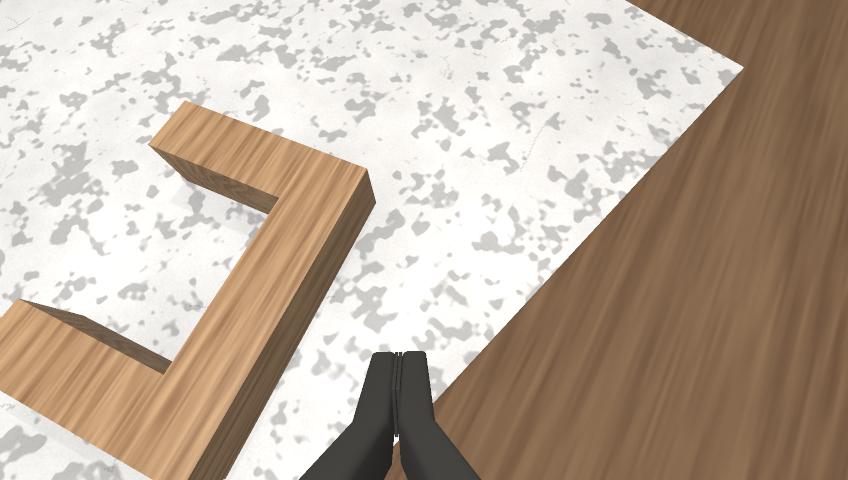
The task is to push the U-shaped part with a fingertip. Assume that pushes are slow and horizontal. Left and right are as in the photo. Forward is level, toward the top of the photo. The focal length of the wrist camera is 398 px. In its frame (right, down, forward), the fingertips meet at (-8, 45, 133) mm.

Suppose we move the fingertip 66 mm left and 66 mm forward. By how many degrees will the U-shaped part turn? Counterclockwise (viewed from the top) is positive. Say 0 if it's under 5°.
29

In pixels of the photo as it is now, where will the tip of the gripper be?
(240, 201)

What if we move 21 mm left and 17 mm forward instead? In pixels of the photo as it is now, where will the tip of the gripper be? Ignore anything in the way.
(341, 324)

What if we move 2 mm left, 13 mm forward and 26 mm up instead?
(389, 320)

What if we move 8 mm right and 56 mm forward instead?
(424, 221)

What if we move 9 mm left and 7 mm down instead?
(377, 375)

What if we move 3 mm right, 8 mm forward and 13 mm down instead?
(412, 355)

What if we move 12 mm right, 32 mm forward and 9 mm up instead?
(436, 275)
